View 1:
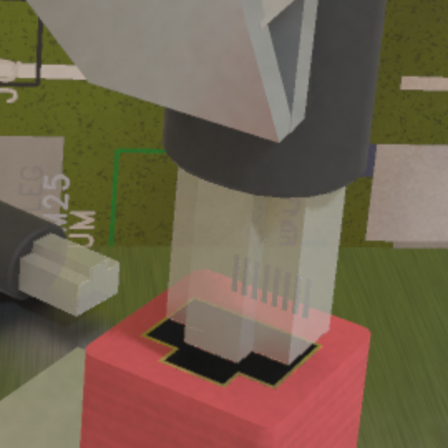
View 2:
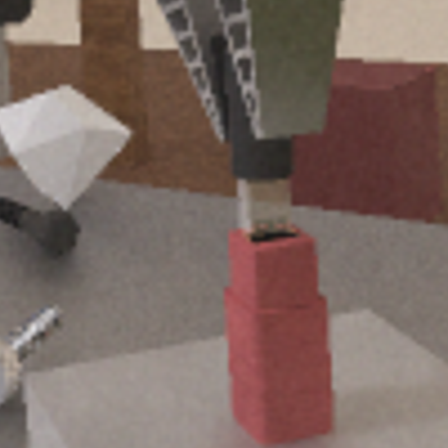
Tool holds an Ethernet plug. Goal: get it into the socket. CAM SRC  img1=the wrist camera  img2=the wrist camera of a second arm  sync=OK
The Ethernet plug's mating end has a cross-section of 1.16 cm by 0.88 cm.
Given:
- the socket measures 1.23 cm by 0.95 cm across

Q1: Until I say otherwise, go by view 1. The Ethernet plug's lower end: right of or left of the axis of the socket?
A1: right
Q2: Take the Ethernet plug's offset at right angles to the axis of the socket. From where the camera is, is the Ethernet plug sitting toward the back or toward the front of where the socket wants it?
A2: front
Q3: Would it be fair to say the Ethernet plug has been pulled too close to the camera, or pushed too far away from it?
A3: pulled
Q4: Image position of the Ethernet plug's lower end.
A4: (247, 325)
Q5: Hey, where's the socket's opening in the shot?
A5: (232, 340)
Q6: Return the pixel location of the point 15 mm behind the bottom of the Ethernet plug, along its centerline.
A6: (264, 157)
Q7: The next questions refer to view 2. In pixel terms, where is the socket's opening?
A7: (271, 235)
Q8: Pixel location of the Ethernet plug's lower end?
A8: (265, 229)
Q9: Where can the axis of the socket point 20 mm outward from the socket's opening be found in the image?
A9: (266, 161)
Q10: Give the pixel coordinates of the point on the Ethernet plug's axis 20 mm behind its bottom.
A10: (262, 154)
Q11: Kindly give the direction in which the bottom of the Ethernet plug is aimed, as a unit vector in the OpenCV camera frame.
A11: [0.07, 0.99, 0.11]
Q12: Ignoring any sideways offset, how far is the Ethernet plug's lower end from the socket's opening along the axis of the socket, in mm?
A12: 2 mm
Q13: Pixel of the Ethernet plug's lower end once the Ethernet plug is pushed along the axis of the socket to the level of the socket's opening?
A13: (266, 236)
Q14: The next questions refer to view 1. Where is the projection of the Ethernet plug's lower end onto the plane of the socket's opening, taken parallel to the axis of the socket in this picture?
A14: (245, 346)
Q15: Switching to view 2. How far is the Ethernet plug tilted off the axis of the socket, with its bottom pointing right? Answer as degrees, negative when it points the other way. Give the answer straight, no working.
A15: -1
